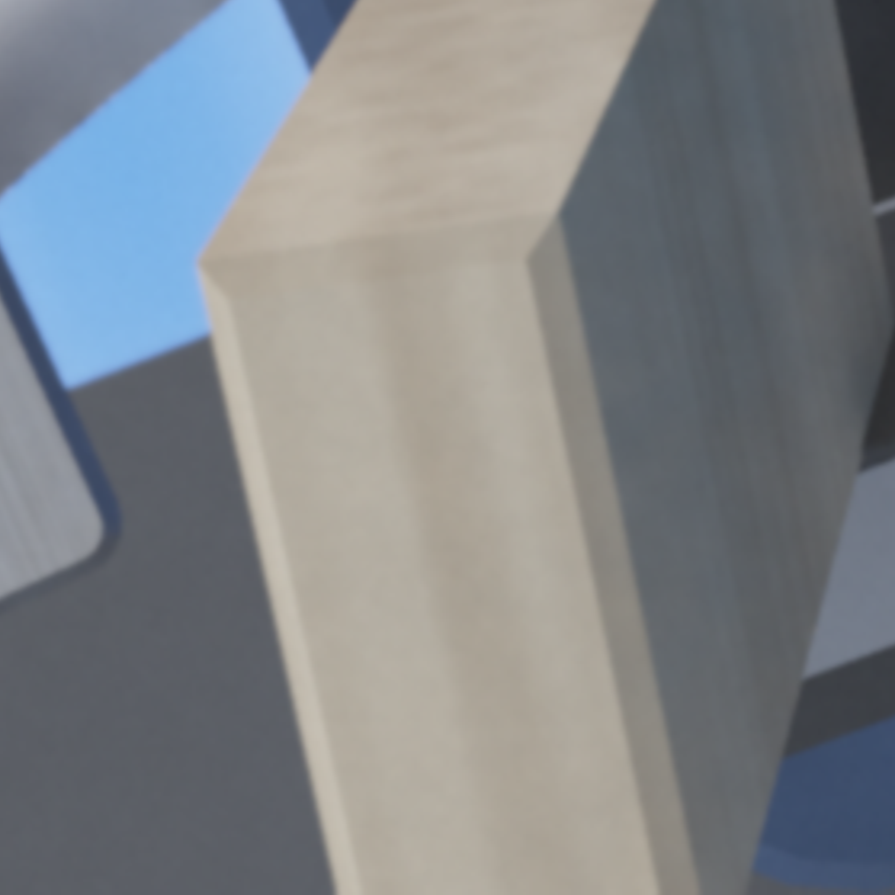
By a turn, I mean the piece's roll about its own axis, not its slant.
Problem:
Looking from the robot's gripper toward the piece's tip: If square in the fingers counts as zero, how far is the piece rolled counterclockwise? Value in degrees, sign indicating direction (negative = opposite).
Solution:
12
